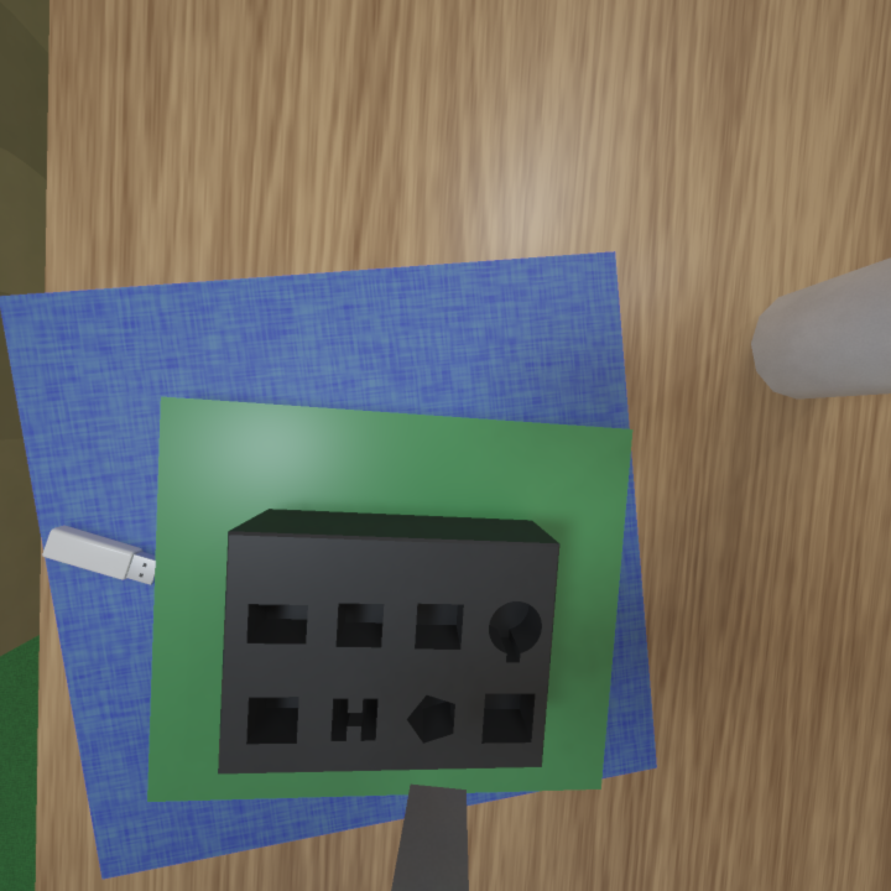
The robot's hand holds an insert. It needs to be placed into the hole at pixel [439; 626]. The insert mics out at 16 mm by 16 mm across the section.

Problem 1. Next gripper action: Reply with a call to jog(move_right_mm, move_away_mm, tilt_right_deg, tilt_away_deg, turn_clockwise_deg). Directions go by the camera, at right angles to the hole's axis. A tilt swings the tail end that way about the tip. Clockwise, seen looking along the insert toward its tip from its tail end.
jog(5.1, -31.4, 6, 15, 0)
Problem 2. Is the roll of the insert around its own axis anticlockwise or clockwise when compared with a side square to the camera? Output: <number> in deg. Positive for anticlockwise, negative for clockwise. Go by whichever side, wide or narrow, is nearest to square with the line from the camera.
+1
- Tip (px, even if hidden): [436, 817]
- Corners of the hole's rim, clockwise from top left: [417, 603], [463, 604], [460, 649], [414, 649]
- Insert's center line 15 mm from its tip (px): [432, 874]
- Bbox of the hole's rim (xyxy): [414, 603, 463, 649]
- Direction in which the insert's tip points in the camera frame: [0.04, 0.20, 0.98]
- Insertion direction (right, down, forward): [-0.08, -0.04, 1.00]
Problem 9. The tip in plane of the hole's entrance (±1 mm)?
No
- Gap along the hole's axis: 37.9 mm
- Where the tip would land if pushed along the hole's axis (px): [431, 705]
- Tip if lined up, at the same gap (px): [447, 708]
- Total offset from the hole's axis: 31.8 mm
